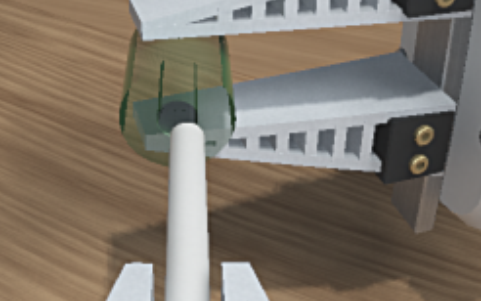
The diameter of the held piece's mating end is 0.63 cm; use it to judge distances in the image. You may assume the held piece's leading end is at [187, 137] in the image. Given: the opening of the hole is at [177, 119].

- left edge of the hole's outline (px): [157, 119]
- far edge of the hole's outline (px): [177, 136]
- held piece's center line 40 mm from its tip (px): [187, 290]
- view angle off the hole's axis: 32 degrees
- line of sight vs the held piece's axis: 33 degrees
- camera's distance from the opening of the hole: 14.4 cm
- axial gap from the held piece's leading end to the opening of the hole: 3.2 mm
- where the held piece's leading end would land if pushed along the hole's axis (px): [187, 127]
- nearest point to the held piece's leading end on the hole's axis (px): [177, 128]

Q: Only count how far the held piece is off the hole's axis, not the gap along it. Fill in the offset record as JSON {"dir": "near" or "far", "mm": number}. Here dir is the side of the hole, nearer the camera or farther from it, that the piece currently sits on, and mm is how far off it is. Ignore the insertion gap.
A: {"dir": "far", "mm": 1.8}

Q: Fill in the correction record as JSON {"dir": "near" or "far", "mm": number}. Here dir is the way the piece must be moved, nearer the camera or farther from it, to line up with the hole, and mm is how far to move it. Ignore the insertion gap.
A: {"dir": "near", "mm": 1.8}
